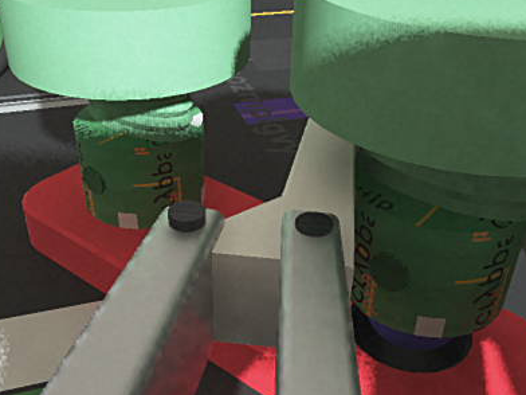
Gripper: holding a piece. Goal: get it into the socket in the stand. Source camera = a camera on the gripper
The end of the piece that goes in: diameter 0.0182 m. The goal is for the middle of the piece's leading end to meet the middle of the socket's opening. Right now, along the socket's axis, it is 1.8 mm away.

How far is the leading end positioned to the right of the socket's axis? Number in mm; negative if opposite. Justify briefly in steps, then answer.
Leading end at (412, 318), socket at (408, 326)
Gap along the axis ≈ 1.8 mm
Pushed straight in, it lands at (410, 326)
Its miss has a component of 1.6 px to the right
Scale that way ≈ 5.66 px/mm
Offset = 1.6 / 5.66 = 0.3 mm
Answer: +0.3

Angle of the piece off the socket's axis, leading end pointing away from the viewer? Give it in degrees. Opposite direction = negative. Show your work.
If it were straight, the piece would be seen about 49° from end-on
It's seen about 49° from end-on
Its tail end leans 49 - 49 = 0°
Answer: 0

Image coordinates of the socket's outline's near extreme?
(400, 366)

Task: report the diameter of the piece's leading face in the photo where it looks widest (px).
89

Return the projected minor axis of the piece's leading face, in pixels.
57

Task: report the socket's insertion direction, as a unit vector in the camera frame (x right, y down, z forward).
[-0.02, 0.83, 0.56]

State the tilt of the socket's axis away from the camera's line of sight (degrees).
48
